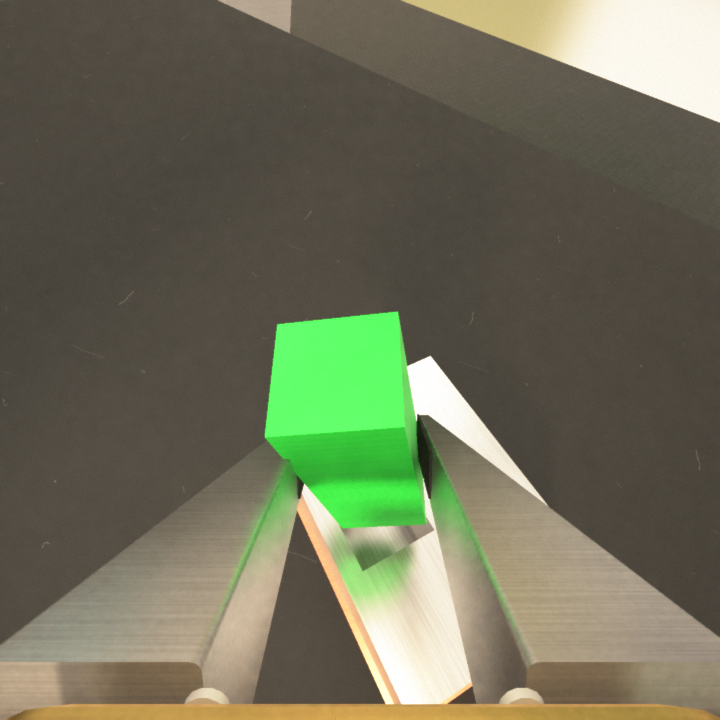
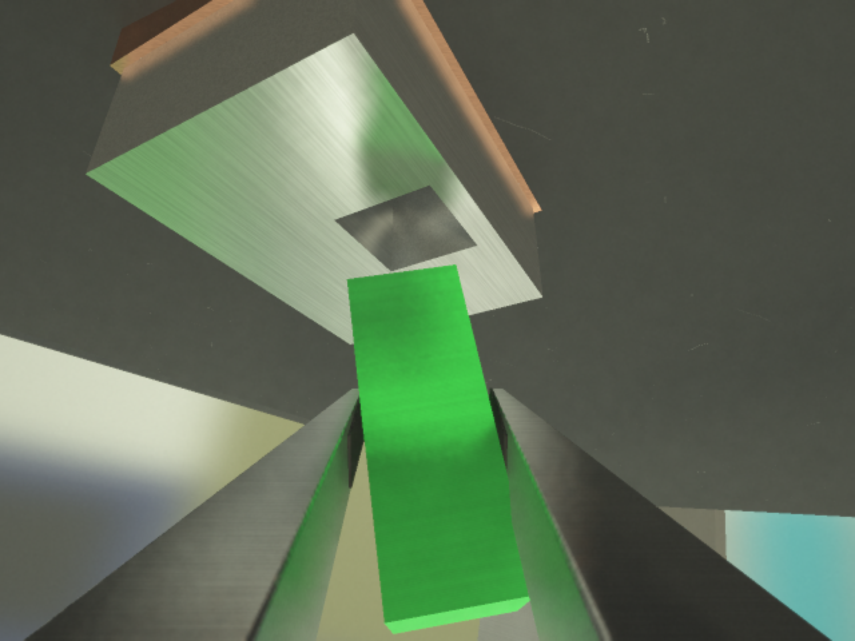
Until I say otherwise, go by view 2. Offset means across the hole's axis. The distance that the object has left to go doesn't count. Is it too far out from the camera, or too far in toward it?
Too far out from the camera, 3.0 mm.
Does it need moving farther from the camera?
No.
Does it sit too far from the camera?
Yes.
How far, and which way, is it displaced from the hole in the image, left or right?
0.9 mm left
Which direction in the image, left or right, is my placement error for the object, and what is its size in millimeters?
Left, 0.9 mm
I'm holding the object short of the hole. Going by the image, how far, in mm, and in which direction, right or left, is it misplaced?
0.9 mm, left
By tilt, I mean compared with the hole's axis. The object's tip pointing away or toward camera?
away
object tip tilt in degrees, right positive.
-9
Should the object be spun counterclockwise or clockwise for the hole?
Counterclockwise
